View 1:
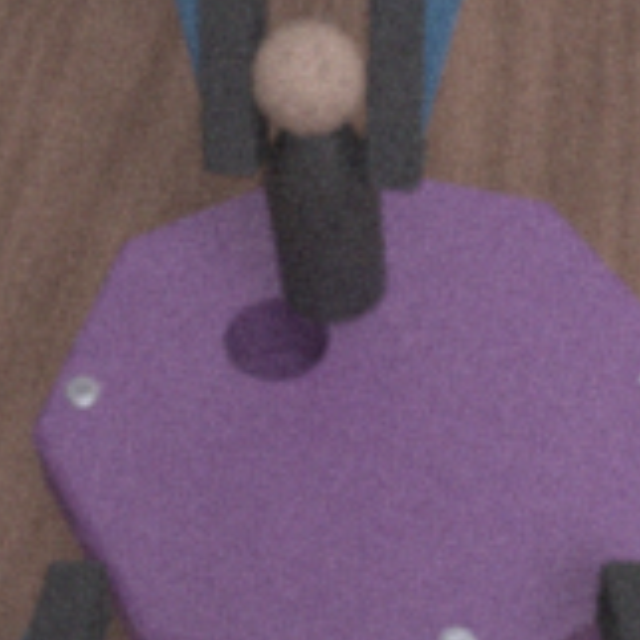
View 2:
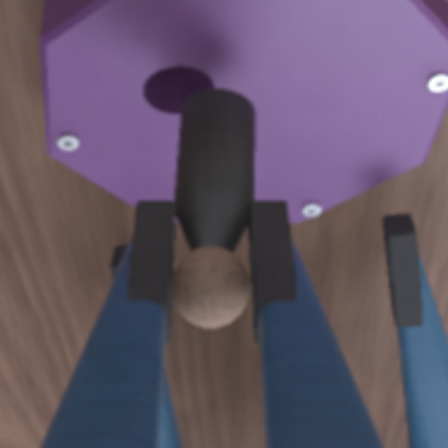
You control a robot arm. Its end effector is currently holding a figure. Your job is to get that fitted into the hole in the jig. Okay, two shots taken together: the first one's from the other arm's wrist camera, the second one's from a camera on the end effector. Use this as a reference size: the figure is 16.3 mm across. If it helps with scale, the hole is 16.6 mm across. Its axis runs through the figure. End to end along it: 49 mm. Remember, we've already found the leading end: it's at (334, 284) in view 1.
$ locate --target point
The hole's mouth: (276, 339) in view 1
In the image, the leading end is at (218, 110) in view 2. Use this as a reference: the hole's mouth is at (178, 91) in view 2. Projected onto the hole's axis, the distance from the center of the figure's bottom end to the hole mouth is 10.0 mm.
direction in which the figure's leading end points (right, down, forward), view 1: [0.07, 0.61, 0.79]

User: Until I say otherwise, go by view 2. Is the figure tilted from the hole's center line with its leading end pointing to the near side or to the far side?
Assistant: near side
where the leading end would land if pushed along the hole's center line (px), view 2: (216, 76)

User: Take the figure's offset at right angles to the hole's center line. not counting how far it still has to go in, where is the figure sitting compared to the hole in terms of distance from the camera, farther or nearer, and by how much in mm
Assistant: nearer, 4.1 mm

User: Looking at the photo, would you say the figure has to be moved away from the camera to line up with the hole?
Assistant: Yes
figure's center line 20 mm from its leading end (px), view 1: (323, 194)
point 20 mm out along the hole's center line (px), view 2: (180, 161)
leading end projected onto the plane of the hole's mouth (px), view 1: (334, 325)
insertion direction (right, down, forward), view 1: [-0.02, 0.63, 0.78]

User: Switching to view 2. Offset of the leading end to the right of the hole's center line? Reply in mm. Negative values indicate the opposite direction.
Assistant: 8.5

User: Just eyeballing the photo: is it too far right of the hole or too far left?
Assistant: It's too far right.

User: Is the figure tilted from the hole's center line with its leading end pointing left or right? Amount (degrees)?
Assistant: 5° right

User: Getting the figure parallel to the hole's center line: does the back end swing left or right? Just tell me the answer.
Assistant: right
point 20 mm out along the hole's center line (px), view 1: (273, 254)
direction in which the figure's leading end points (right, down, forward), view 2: [0.04, -0.73, 0.68]
